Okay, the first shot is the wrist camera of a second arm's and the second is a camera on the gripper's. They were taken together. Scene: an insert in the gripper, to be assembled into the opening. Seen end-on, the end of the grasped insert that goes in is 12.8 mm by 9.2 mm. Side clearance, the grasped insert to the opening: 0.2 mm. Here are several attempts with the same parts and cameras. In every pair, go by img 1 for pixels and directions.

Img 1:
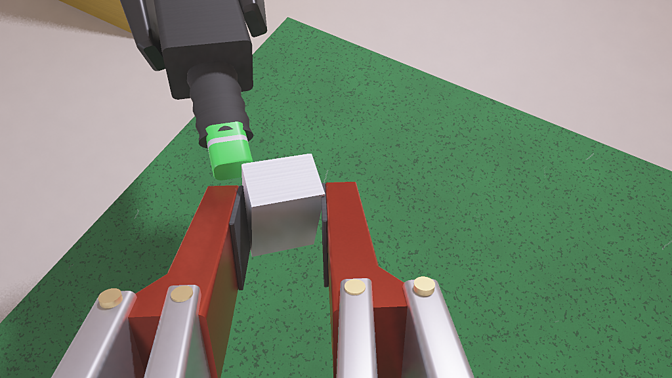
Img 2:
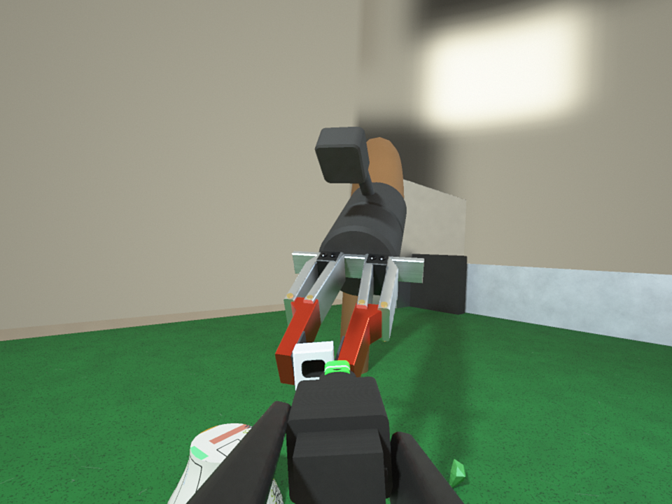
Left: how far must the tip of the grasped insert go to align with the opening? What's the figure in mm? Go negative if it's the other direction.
-12.6

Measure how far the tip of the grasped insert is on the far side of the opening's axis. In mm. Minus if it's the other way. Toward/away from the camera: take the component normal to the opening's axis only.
-2.1

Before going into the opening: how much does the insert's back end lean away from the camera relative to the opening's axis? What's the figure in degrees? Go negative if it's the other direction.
0

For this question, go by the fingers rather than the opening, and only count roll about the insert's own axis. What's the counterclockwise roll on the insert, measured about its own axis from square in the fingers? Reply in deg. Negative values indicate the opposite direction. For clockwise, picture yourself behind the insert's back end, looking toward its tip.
17

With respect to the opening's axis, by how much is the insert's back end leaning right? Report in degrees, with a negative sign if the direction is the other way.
0

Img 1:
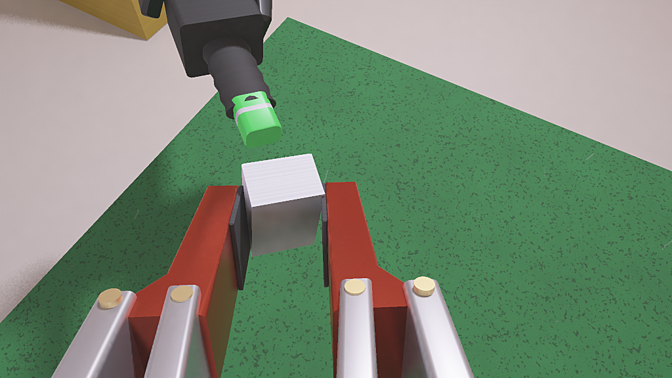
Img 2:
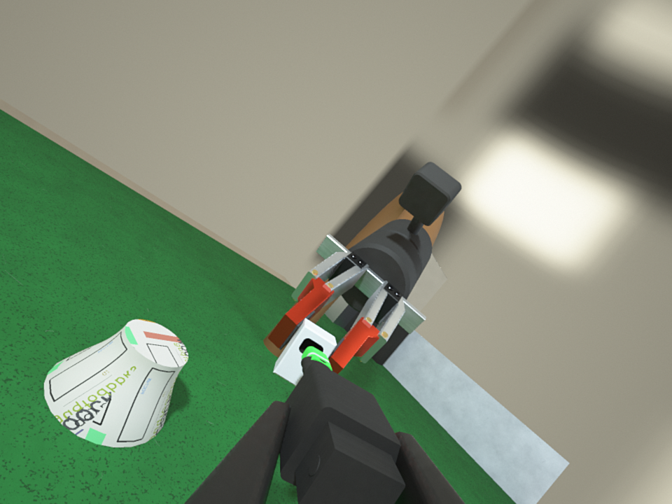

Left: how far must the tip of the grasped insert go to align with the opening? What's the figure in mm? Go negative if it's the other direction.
-0.5

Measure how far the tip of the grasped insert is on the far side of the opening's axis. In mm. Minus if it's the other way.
-1.5

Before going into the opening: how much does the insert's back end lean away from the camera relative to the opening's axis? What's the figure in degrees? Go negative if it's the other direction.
-2

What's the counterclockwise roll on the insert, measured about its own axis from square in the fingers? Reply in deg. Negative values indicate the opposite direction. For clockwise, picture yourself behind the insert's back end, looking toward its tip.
-20

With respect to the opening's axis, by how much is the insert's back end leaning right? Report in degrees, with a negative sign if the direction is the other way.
-6

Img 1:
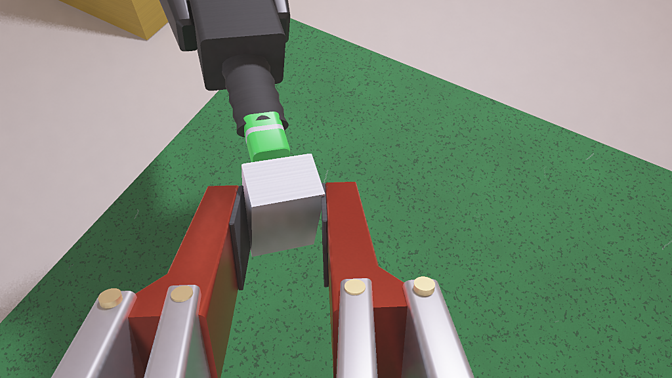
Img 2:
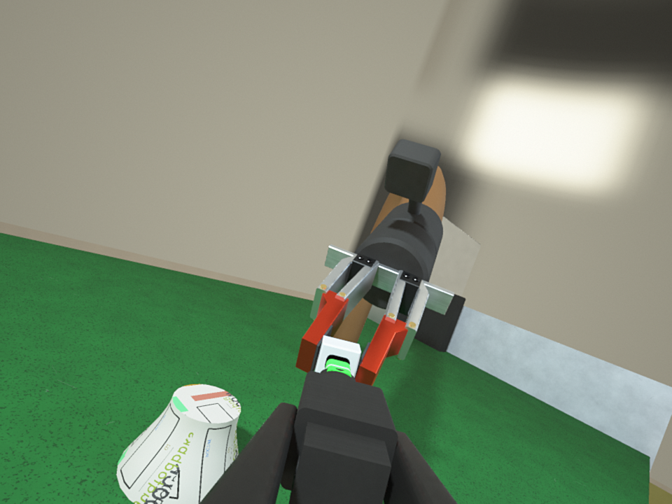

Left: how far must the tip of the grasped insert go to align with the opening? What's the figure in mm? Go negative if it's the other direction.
0.0

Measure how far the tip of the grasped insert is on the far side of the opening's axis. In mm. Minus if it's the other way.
0.0

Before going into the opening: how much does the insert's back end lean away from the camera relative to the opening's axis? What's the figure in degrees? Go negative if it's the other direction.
0

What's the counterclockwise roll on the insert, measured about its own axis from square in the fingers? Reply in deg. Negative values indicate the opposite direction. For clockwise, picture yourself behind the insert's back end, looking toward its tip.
0

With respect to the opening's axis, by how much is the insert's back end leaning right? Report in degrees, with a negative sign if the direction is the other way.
0

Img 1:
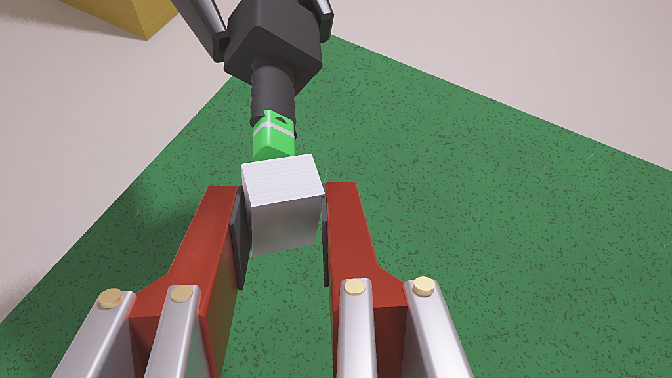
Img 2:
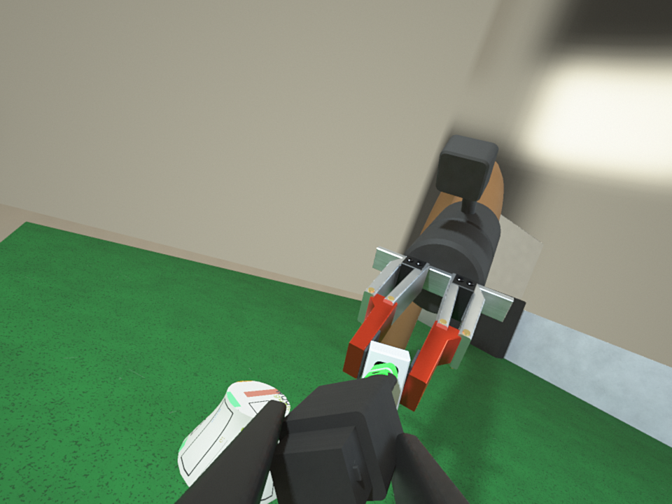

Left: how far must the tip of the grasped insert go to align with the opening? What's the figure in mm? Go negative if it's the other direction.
0.8

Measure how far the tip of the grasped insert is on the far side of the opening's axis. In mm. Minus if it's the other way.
-1.4

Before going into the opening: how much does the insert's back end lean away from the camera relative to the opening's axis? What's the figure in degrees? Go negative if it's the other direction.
6

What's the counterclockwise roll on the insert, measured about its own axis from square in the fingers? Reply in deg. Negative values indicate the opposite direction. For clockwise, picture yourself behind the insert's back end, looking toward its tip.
32

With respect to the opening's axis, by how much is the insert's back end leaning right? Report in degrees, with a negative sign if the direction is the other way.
12

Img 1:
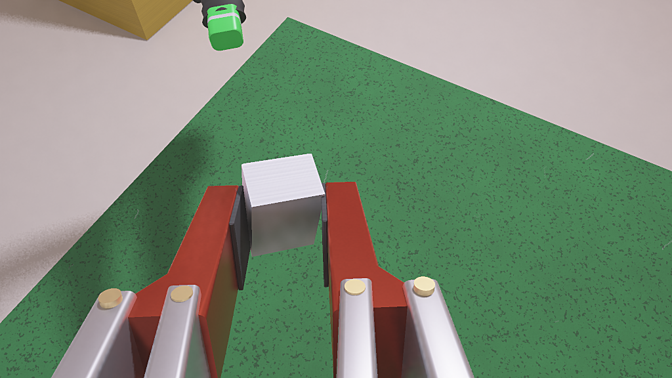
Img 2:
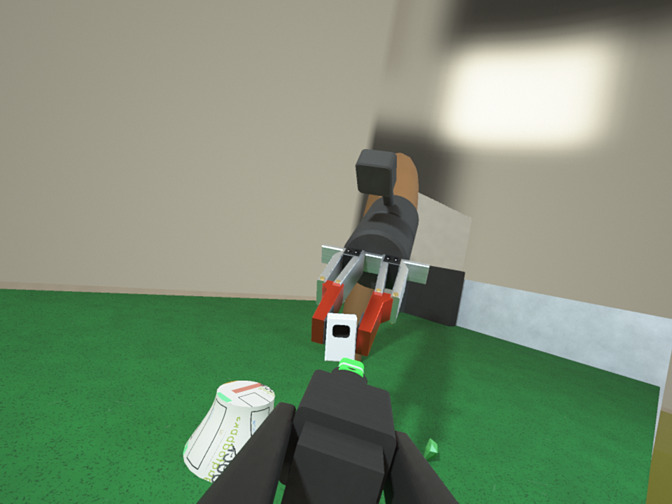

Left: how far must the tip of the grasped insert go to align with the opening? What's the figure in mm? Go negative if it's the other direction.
-4.4

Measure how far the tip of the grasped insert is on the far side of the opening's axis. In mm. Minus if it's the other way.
1.6

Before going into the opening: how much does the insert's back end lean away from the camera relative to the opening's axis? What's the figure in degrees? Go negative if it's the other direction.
2

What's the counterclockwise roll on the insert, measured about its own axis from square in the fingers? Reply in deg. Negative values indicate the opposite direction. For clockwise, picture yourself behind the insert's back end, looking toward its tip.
-1

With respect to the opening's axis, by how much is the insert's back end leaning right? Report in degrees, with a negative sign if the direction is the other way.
6
